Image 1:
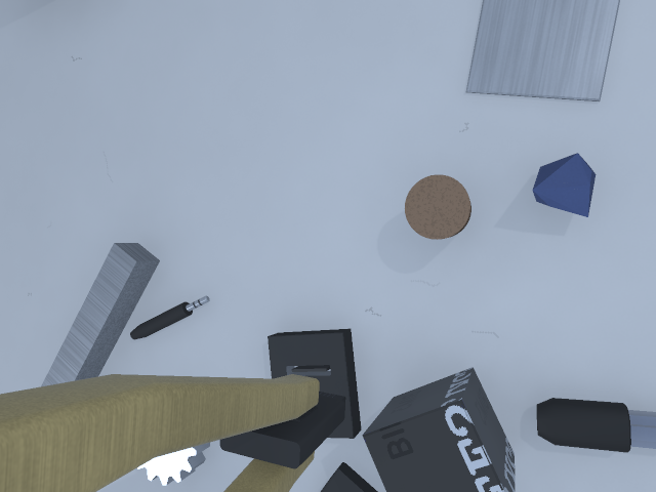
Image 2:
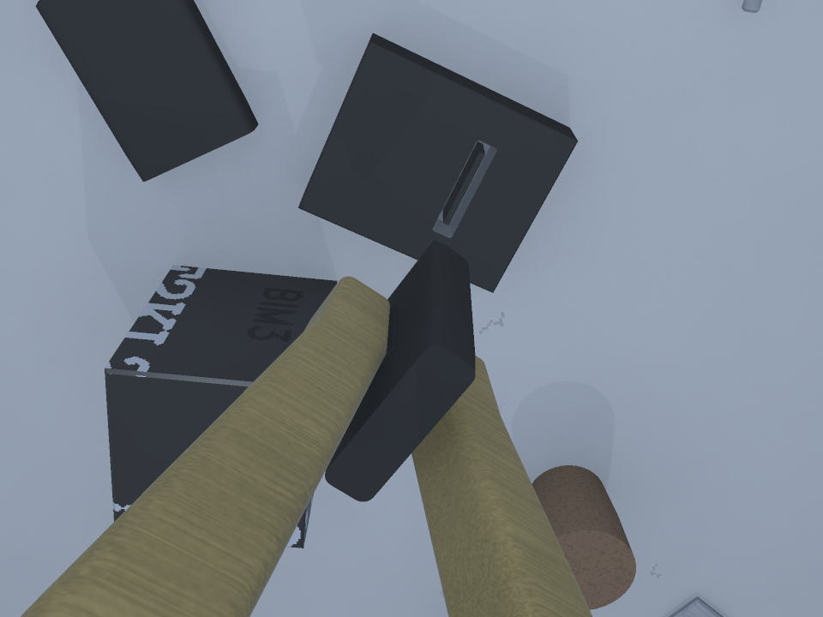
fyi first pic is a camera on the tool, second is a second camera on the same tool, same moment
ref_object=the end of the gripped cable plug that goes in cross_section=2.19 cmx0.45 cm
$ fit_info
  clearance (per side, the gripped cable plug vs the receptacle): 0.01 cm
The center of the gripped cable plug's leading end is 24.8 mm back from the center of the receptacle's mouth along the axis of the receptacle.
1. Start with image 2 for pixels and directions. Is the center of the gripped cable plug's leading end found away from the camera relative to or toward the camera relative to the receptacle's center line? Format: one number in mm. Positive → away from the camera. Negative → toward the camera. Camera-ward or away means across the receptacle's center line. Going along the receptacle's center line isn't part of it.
11.2
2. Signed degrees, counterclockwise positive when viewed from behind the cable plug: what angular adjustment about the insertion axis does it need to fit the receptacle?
+10.6
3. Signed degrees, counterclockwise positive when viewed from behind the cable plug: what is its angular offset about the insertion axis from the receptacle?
-10.6
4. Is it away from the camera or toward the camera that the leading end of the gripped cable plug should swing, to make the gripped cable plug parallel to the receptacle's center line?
Toward
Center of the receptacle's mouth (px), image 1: (308, 370)
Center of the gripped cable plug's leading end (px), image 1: (320, 396)
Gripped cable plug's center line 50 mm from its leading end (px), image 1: (258, 446)
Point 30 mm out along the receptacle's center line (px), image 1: (279, 387)
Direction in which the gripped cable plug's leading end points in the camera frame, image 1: [0.36, -0.02, 0.93]
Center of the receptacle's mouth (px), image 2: (464, 190)
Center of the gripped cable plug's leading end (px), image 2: (410, 288)
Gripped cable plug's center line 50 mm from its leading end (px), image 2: (397, 427)
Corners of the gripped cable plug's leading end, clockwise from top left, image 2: (434, 238), (453, 252), (387, 335), (368, 323)
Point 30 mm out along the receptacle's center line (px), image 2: (470, 242)
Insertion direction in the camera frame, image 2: [0.01, -0.44, 0.90]
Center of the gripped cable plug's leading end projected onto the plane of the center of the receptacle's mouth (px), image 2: (411, 241)
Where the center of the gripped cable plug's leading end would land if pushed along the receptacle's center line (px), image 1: (340, 381)
